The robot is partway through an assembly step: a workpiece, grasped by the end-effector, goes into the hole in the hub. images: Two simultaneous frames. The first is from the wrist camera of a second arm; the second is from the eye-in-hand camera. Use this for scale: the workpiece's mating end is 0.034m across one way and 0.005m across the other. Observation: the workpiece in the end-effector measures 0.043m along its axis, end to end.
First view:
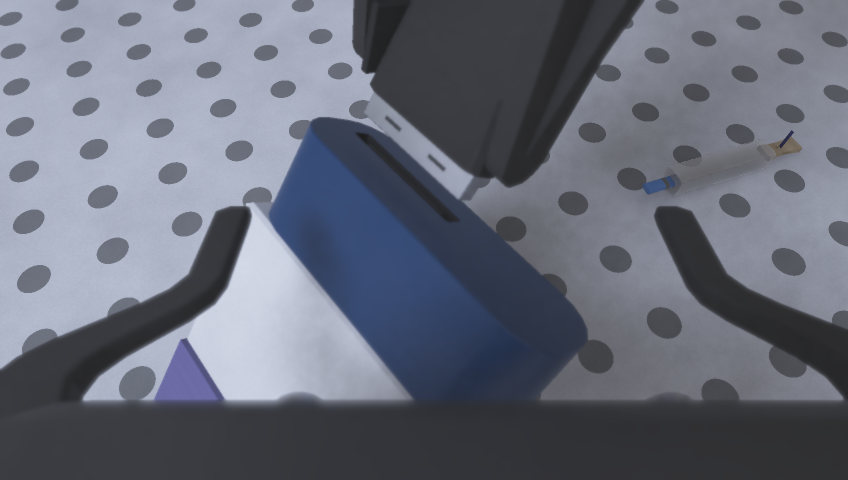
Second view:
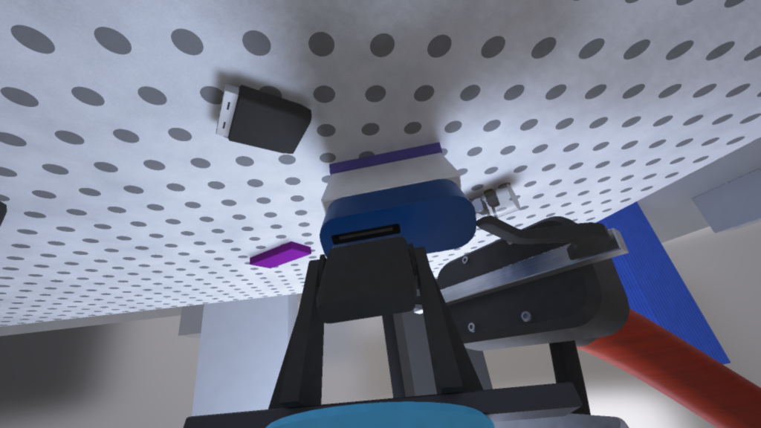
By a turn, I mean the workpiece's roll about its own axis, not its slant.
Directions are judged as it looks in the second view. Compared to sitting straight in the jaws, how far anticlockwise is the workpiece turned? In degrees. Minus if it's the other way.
+3
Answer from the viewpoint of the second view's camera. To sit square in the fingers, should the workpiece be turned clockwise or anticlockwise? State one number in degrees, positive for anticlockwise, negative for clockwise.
-3
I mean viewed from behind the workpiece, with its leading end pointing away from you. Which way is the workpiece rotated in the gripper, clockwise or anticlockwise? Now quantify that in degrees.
3 degrees anticlockwise
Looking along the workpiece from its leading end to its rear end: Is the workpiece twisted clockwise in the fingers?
Yes
